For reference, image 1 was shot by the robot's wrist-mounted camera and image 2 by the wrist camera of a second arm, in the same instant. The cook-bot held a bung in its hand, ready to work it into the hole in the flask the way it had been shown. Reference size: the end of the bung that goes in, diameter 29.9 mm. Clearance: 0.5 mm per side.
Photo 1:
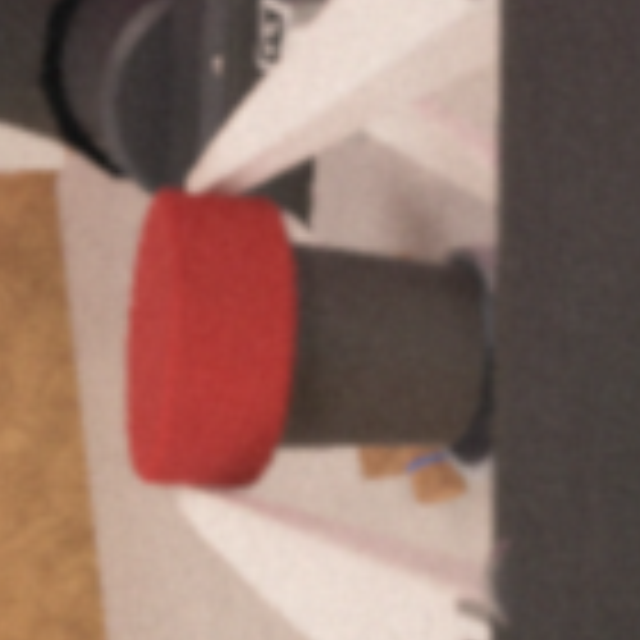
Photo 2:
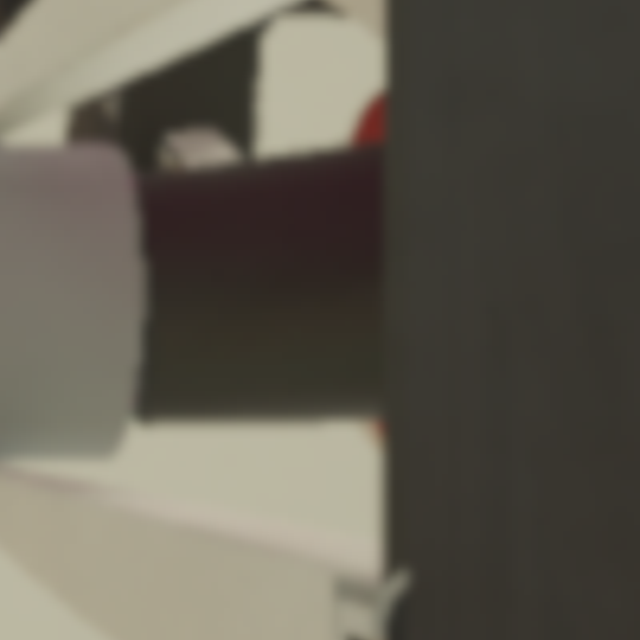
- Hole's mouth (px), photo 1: (462, 362)
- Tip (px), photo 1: (447, 355)
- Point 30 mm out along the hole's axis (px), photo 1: (263, 372)
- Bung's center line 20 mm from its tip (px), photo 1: (317, 346)
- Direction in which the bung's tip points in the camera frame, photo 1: [0.98, 0.07, 0.18]
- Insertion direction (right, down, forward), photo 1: [0.98, -0.04, 0.17]
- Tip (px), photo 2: (129, 301)
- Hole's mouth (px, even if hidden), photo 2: (111, 303)
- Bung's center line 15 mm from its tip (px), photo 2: (267, 290)
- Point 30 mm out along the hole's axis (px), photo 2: (380, 309)
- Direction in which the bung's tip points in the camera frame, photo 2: [-1.00, 0.08, -0.06]
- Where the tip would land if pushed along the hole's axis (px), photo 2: (115, 301)
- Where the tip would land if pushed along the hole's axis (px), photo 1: (457, 354)
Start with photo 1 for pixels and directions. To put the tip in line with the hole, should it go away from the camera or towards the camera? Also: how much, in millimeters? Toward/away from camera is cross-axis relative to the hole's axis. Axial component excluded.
2 mm towards
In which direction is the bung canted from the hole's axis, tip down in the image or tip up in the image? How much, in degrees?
6° down
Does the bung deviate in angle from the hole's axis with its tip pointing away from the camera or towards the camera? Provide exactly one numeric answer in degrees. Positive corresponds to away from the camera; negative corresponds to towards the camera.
1
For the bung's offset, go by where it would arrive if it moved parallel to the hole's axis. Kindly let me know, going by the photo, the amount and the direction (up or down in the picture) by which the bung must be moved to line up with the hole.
Down, 1 mm
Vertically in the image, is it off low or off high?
High
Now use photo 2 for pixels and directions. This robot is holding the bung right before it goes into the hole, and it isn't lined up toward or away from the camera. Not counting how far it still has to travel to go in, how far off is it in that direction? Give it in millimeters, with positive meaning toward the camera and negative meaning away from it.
+2 mm
